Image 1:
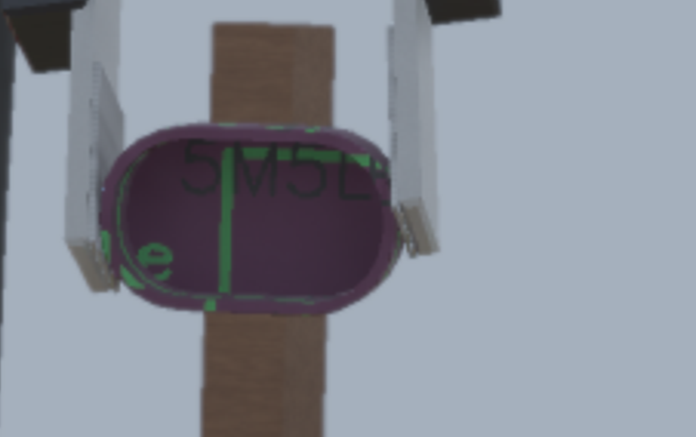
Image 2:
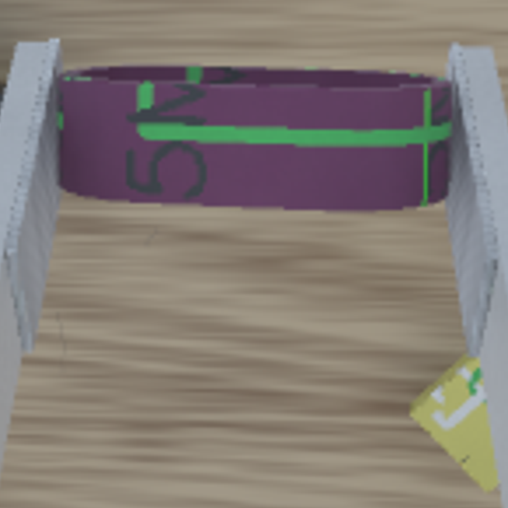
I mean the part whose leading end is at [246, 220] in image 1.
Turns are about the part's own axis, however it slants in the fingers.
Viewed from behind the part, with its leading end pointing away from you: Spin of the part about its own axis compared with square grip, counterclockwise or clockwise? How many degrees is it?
Counterclockwise, 9°
